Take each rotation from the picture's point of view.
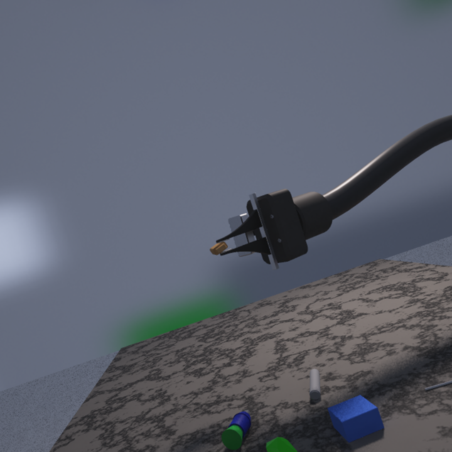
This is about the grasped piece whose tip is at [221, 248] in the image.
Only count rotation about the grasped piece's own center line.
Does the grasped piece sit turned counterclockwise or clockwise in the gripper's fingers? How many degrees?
17.9 degrees counterclockwise
